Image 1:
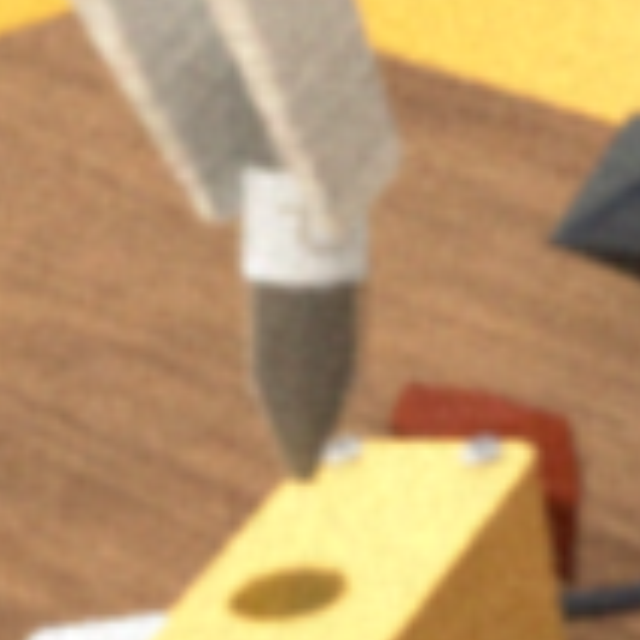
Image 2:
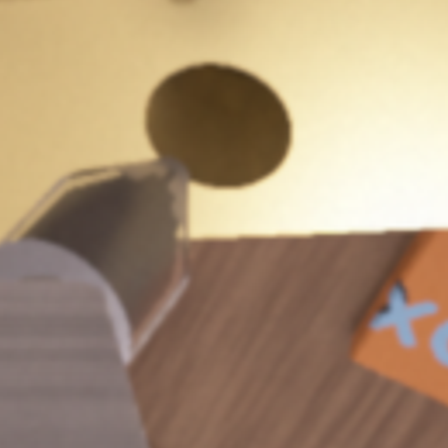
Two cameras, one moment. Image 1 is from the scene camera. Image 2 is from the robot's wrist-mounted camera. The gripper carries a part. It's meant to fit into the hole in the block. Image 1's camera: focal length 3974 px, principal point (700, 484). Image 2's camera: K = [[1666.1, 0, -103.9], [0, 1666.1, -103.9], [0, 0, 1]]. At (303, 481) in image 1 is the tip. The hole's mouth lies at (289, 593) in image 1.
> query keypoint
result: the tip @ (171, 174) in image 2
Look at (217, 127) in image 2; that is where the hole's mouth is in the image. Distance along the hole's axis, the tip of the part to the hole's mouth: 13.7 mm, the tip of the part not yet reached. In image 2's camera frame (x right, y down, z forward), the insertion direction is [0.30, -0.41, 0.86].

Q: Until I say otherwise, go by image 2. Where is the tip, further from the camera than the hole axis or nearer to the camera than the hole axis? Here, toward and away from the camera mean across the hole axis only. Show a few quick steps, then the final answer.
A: Image 2: tip at (171, 174), hole at (217, 127)
Image 1: tip at (303, 481), hole at (289, 593)
Let g be the gap along the axis, d the offset away from image 2's camera, and s the offset to the right in image 2
s ≈ -3.0 mm
In image 2 it looks 5.2 mm out along the axis: 0.54 g + 0.84 d + 0.01 s = 5.2
In image 1 it looks 12.4 mm out along the axis: 0.91 g + 0.33 d - 0.26 s = 12.4
Solving: g = 13.7 mm, d = -2.6 mm
Answer: Nearer
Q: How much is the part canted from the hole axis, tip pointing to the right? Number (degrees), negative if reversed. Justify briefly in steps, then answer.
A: Tip at (171, 174)
10 mm back along its center line: (125, 228)
If it were straight, that would be at (152, 239)
The difference has a component of 28.9 px to the left
At about 11.98 px/mm, that's 28.9 / 11.98 = 2.4 mm
Its rear end leans asin(2.4 / 10) = 14° that way, so its tip points to the right
Answer: 14
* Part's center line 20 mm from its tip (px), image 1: (304, 310)
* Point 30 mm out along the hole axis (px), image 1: (242, 357)
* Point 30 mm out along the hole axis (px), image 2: (167, 320)
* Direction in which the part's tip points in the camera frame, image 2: [0.52, -0.33, 0.79]
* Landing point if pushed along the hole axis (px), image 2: (194, 96)
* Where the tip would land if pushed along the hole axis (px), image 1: (323, 588)
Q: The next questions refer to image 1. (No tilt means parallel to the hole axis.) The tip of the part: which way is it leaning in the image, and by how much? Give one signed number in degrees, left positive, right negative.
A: 11°
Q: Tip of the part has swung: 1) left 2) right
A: 1
